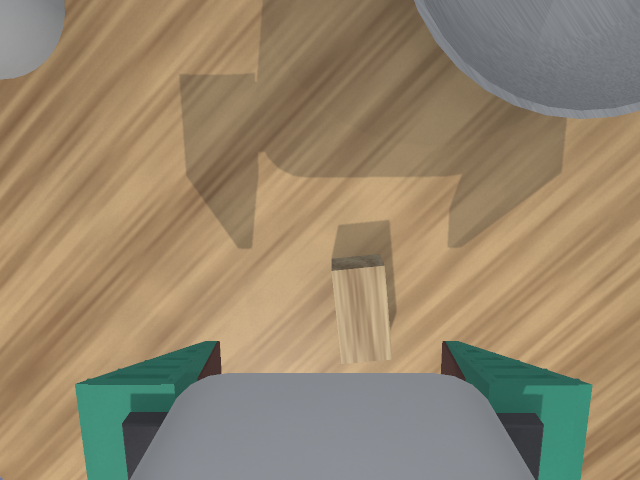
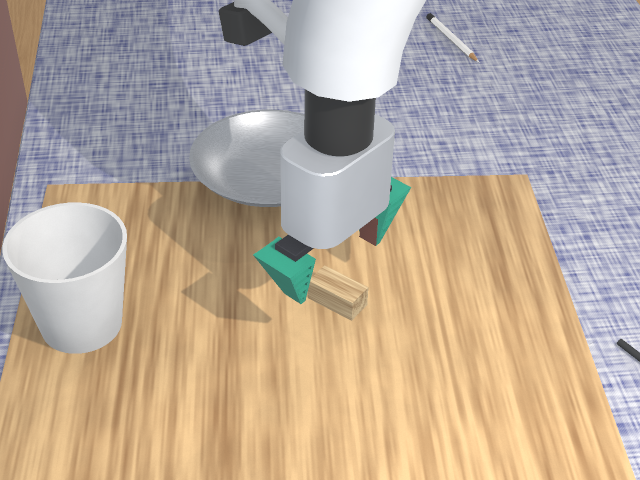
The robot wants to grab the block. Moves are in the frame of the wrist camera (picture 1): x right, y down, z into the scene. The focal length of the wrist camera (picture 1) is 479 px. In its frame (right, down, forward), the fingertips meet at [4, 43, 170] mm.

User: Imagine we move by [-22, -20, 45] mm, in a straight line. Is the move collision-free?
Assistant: No

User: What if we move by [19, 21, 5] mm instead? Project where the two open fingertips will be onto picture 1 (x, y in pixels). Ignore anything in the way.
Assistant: [274, 416] and [488, 416]

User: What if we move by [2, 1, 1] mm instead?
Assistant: [227, 364] and [445, 364]
